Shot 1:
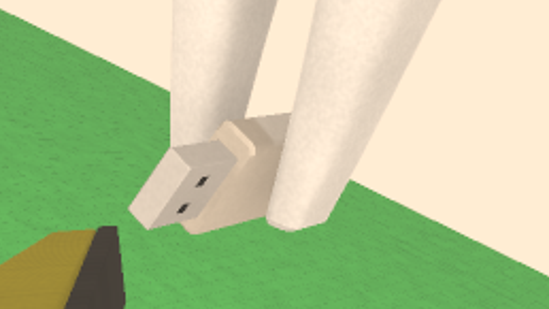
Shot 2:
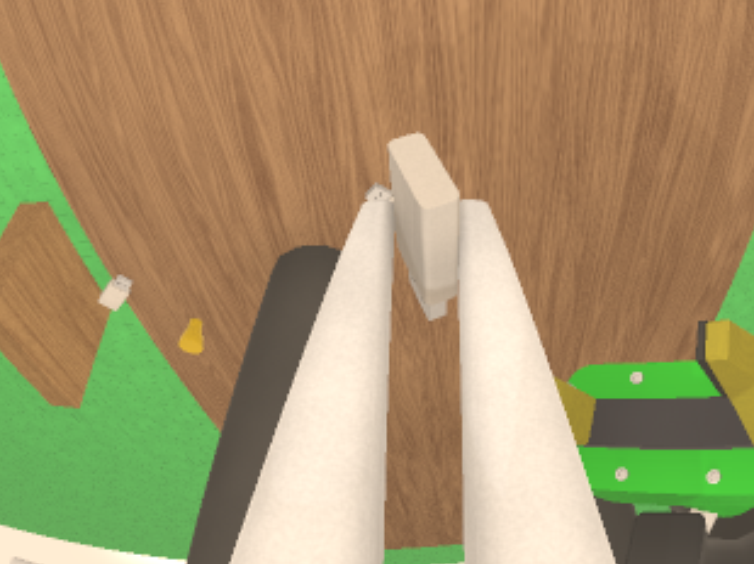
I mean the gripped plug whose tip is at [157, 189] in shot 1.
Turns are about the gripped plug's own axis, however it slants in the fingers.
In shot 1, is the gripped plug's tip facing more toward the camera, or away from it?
toward
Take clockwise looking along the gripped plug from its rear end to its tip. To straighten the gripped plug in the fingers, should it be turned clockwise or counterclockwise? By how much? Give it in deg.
clockwise, 23°
